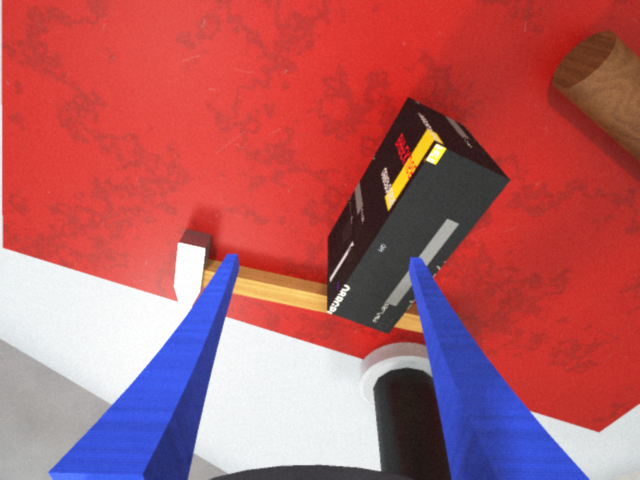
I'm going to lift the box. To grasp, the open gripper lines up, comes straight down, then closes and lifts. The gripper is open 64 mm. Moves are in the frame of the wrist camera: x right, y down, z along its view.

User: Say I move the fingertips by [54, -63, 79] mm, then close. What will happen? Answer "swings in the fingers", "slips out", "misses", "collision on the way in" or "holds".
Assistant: collision on the way in
